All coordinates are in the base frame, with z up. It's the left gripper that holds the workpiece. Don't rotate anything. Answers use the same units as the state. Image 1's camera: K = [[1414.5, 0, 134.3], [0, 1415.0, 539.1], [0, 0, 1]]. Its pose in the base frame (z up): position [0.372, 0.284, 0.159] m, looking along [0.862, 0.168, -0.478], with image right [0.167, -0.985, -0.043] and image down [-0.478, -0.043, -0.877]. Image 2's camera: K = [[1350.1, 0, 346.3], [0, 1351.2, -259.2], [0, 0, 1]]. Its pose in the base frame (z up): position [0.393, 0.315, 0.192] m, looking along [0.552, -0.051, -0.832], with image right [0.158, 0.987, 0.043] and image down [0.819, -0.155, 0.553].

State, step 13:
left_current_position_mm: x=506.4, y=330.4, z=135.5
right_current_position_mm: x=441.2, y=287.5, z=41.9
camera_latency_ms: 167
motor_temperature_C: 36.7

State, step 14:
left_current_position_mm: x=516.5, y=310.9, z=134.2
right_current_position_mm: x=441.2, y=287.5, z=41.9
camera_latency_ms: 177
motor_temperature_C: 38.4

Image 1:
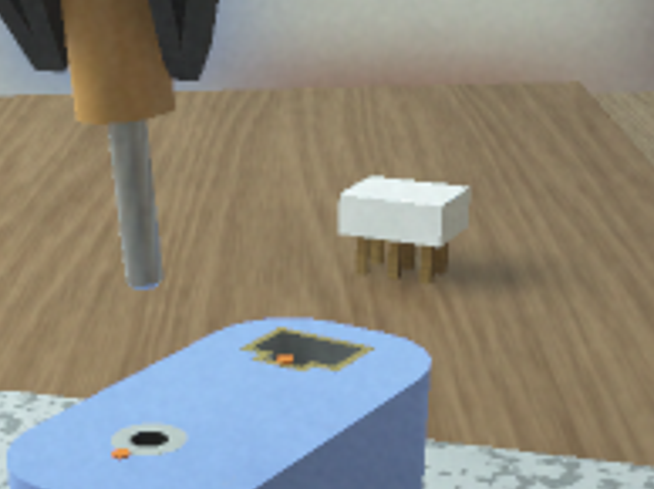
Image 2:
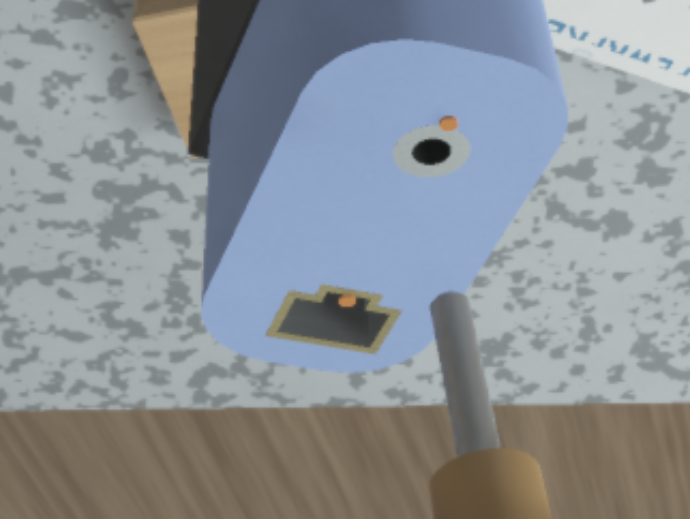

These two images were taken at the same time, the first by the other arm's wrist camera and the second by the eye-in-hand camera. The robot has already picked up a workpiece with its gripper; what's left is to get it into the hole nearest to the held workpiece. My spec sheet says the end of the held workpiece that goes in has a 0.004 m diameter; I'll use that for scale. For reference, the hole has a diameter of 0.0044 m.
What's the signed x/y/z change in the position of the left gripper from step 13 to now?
x=10.1, y=-19.5, z=-1.3
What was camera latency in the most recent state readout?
177 ms
